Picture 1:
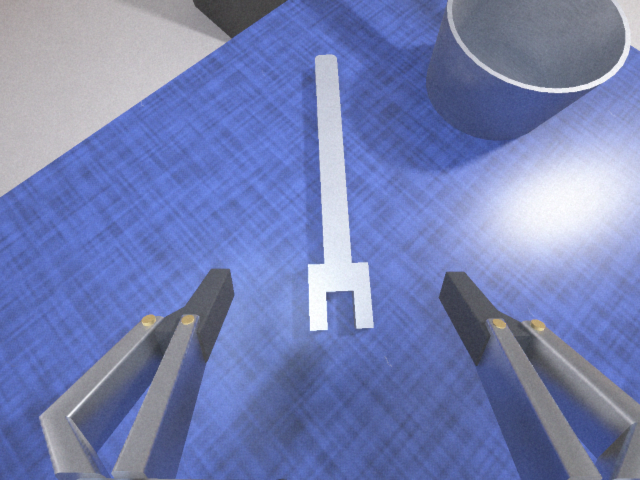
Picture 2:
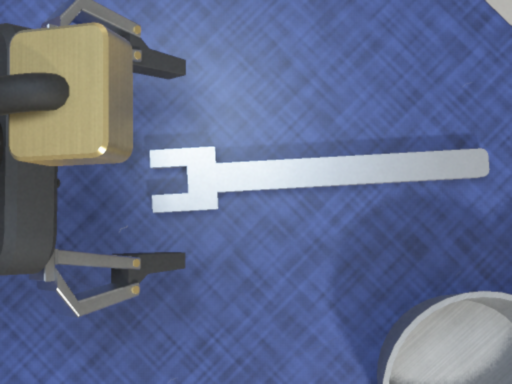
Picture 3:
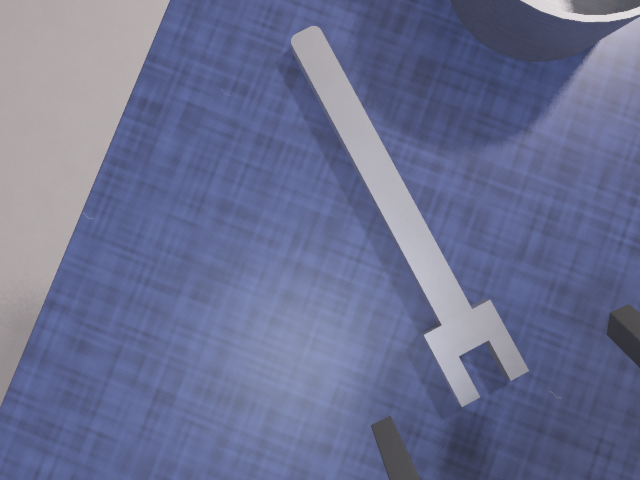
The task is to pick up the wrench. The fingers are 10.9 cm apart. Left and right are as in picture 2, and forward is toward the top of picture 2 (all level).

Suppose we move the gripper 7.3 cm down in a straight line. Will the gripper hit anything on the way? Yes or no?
Yes
